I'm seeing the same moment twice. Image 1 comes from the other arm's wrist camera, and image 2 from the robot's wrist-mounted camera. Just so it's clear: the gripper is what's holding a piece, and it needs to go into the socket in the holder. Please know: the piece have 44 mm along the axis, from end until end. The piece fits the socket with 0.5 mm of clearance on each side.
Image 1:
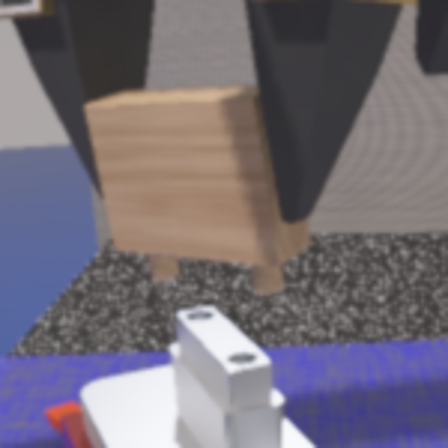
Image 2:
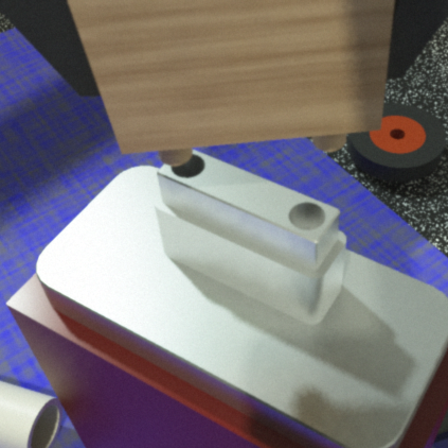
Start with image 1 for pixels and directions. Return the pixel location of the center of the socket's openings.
[220, 335]
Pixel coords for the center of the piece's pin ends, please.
[215, 283]
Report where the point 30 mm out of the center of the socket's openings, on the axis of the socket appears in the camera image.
[211, 213]
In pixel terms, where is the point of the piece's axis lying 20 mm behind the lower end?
[200, 200]
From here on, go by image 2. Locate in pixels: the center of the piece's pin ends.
[252, 148]
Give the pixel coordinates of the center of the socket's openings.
[245, 190]
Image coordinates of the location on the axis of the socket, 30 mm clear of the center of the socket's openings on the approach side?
[238, 73]
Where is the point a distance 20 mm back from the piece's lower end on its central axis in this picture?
[243, 68]
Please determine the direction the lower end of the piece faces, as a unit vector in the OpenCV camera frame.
[0.08, 0.54, 0.84]
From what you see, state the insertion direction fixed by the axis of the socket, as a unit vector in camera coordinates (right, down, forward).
[0.03, 0.62, 0.79]
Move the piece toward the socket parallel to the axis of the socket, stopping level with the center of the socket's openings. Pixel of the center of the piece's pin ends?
[254, 199]
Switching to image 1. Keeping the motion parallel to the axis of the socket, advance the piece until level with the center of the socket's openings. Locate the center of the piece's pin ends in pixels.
[219, 341]
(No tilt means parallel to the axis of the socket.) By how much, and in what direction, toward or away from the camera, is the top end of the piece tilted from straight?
2° toward the camera
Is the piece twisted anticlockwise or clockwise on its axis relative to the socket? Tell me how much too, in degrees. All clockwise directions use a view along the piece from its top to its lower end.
Anticlockwise, 34°
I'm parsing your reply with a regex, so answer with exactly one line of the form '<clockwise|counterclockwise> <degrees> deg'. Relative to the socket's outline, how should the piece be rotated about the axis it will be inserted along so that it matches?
clockwise 34 deg
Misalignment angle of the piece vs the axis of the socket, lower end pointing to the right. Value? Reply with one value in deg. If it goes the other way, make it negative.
+5
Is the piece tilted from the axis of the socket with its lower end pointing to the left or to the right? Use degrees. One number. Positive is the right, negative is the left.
+5
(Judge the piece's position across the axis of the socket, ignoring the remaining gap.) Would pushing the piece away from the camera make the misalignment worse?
No
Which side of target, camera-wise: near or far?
Near.
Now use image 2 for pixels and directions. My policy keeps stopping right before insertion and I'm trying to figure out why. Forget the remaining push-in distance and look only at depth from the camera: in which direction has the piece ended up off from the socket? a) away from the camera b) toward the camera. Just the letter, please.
b
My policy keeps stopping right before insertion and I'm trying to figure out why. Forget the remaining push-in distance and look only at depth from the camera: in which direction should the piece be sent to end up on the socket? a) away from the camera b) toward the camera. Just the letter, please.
a
